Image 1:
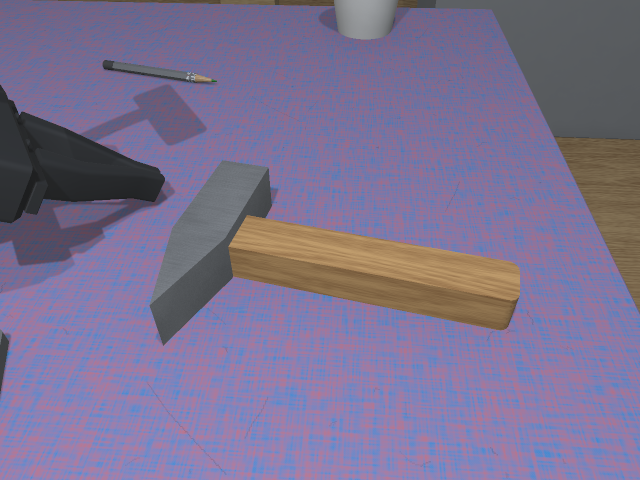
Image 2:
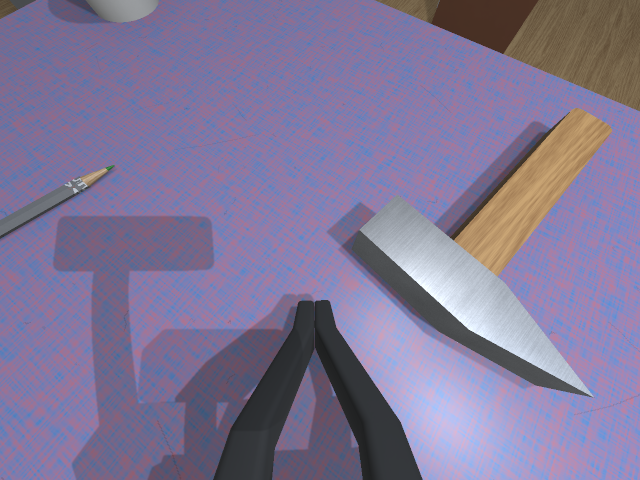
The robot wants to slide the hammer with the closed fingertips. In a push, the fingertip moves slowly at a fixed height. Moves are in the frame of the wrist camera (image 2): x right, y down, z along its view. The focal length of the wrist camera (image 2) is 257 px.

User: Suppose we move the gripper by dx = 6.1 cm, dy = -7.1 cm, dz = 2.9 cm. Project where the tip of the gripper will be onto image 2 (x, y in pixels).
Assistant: (408, 192)

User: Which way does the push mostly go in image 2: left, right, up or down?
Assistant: up

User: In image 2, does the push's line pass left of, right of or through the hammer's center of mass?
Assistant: Left of it

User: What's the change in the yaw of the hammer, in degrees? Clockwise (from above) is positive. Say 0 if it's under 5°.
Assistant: 35

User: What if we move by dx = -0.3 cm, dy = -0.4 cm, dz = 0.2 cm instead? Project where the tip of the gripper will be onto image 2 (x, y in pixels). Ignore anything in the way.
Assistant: (308, 305)
